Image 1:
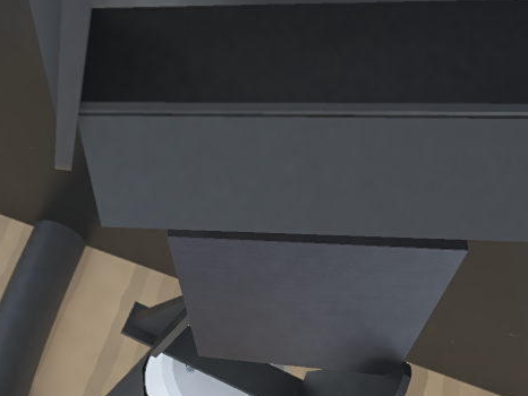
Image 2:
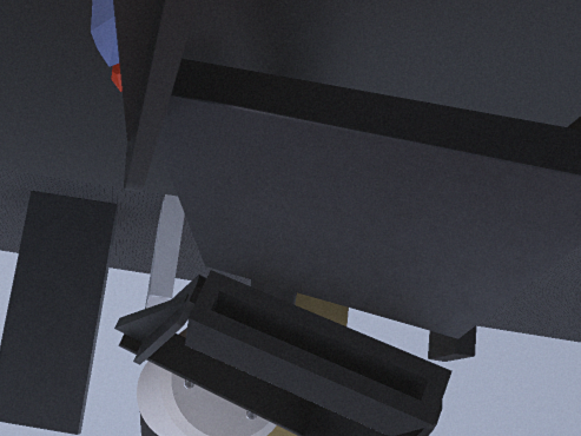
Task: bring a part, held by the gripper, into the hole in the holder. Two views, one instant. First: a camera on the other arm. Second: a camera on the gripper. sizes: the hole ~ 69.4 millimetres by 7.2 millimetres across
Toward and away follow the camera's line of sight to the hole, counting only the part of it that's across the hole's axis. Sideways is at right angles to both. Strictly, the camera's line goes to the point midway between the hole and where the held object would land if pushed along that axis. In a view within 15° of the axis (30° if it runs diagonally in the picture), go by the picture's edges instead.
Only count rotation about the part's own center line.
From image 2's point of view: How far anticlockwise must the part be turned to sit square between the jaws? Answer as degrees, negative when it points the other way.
+15
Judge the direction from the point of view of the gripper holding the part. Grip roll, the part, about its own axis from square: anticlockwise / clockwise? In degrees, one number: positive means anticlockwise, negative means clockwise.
-15
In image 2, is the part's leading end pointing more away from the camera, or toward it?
away
